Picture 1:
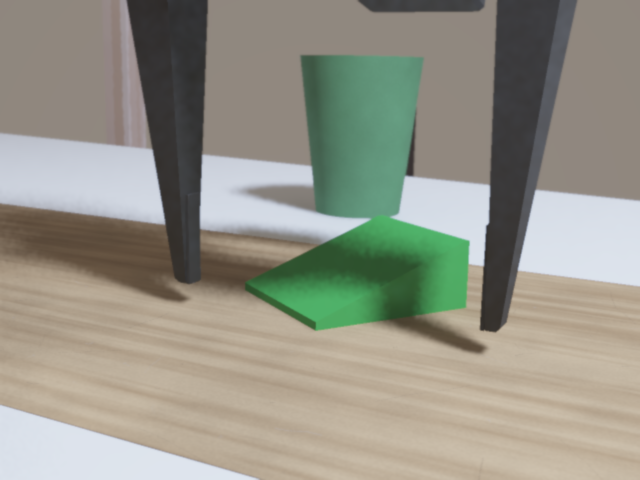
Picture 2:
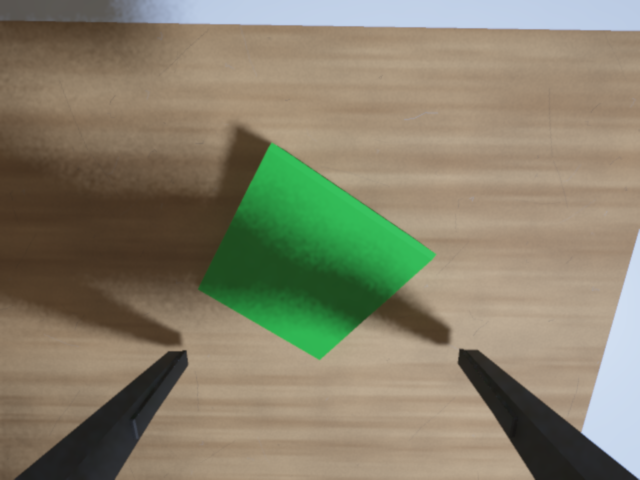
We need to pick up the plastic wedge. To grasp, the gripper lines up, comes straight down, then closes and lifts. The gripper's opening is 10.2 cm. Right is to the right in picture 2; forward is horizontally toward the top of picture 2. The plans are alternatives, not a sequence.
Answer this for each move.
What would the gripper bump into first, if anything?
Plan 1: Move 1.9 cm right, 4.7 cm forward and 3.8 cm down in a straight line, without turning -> The table
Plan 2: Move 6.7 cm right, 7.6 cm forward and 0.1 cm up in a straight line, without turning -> The plastic wedge
